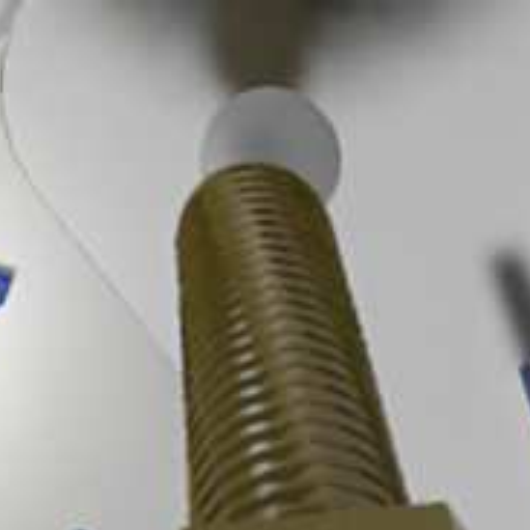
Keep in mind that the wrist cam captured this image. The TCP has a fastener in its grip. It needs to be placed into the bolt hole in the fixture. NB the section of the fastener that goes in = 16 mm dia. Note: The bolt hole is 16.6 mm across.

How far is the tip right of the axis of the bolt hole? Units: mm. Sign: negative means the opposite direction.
-1.7

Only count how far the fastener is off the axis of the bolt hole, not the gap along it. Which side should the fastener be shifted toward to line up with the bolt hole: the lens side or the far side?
the far side

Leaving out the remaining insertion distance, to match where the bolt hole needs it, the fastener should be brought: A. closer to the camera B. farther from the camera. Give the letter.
B

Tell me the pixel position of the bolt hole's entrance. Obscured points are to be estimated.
[271, 163]

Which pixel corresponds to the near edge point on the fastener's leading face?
[255, 163]

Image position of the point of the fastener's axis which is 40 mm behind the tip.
[289, 456]

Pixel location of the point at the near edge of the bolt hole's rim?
[272, 87]

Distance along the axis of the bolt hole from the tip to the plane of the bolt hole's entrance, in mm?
29.4 mm

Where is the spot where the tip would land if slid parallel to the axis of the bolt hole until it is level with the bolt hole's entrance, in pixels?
[257, 135]

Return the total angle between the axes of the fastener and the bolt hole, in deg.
4 degrees
